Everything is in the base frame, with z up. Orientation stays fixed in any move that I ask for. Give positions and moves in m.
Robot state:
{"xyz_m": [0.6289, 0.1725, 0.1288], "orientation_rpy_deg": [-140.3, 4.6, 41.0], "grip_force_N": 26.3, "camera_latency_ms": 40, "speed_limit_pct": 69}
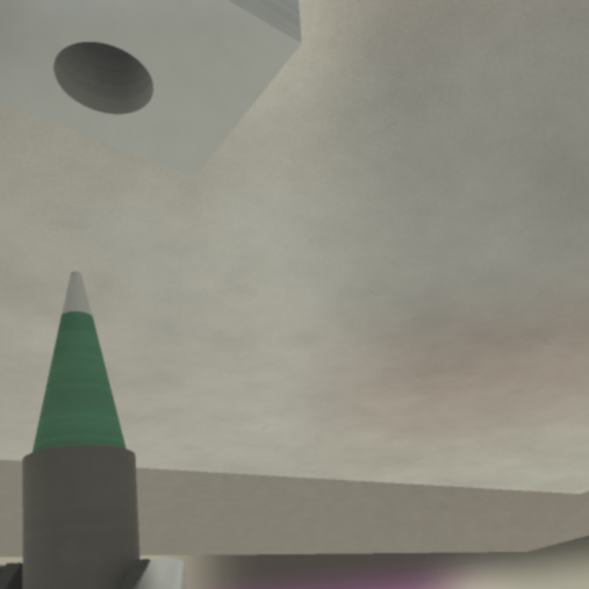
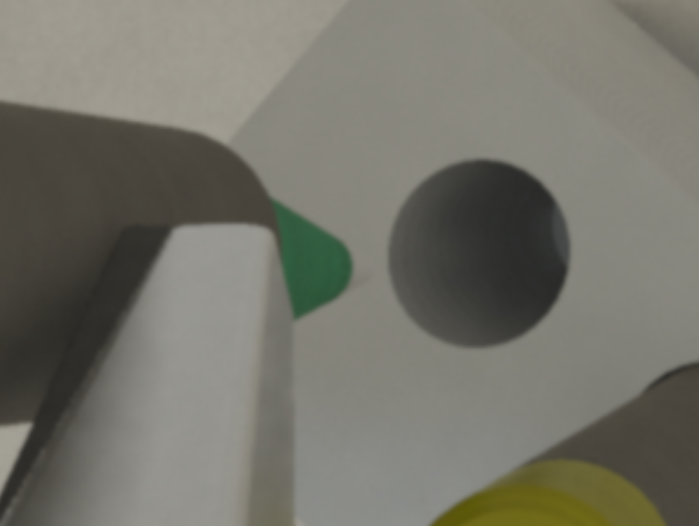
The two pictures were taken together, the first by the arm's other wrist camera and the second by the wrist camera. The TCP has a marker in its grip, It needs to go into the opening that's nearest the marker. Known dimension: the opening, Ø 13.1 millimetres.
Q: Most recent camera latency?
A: 40 ms
